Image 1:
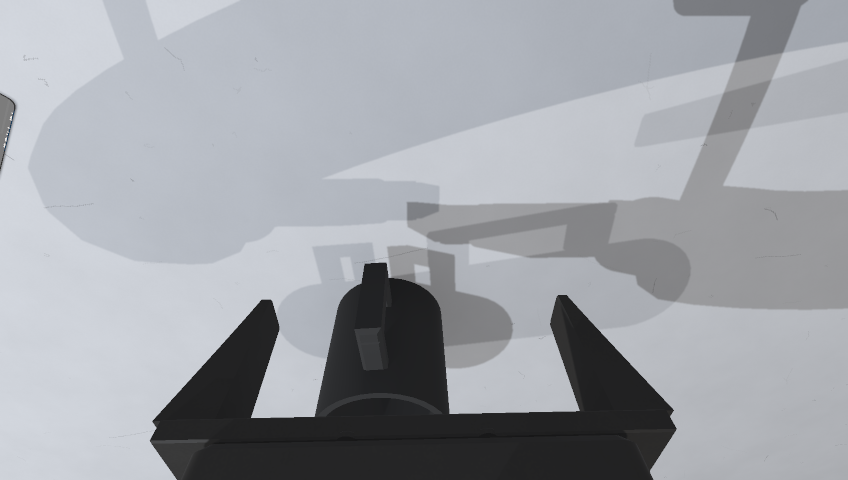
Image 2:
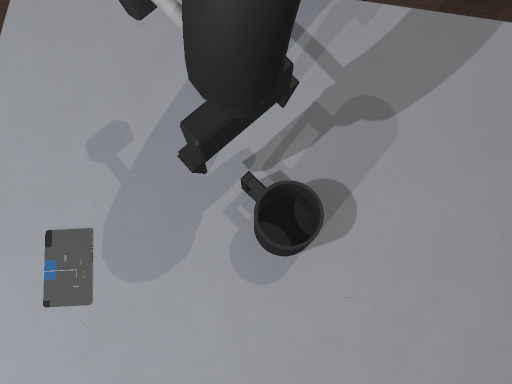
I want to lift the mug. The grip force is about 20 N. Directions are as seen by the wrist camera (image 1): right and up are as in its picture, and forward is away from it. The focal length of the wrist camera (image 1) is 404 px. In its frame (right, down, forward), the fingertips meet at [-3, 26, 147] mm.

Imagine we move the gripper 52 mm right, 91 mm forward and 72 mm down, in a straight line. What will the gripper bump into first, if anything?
The mug

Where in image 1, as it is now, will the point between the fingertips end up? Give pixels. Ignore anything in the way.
[506, 405]

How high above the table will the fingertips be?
55 mm

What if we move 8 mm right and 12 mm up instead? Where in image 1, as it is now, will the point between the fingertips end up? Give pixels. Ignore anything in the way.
[437, 277]

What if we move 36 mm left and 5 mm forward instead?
[321, 308]

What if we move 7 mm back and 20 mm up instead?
[415, 258]

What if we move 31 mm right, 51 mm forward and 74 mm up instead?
[480, 142]
